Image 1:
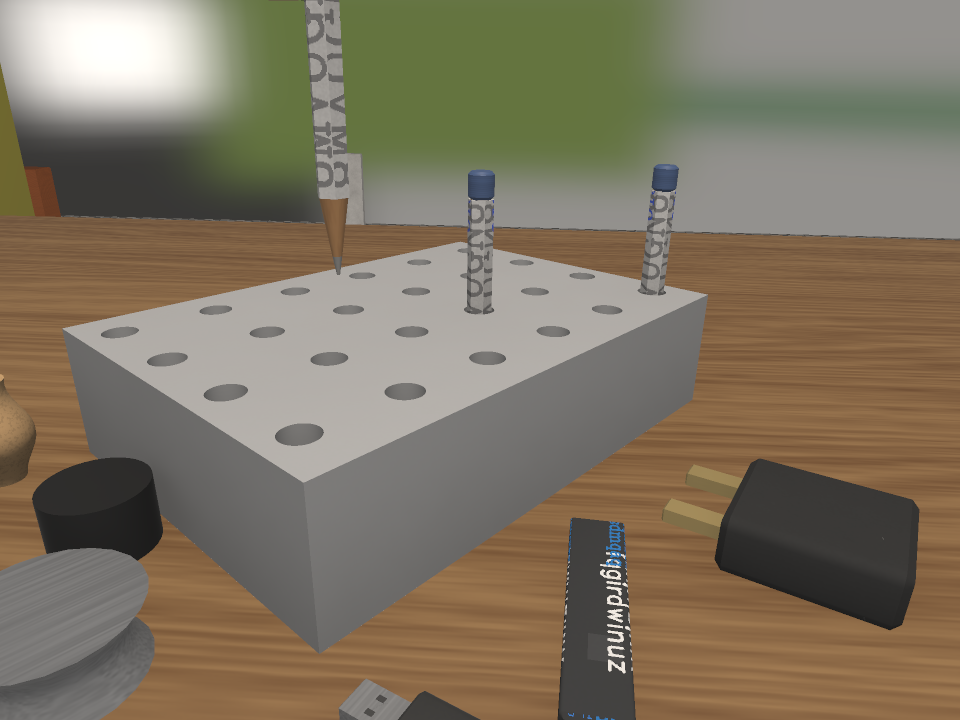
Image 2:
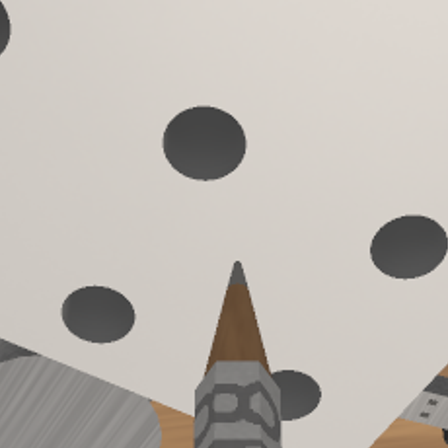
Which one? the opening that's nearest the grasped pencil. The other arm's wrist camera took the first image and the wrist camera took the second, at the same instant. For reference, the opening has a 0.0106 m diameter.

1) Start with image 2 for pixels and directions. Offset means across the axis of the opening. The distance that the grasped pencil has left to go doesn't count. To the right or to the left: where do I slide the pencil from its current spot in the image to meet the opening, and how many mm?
To the left, 4.2 mm

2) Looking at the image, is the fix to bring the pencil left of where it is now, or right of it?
The fix is to bring it left.

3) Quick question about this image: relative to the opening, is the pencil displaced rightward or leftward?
It's displaced rightward.
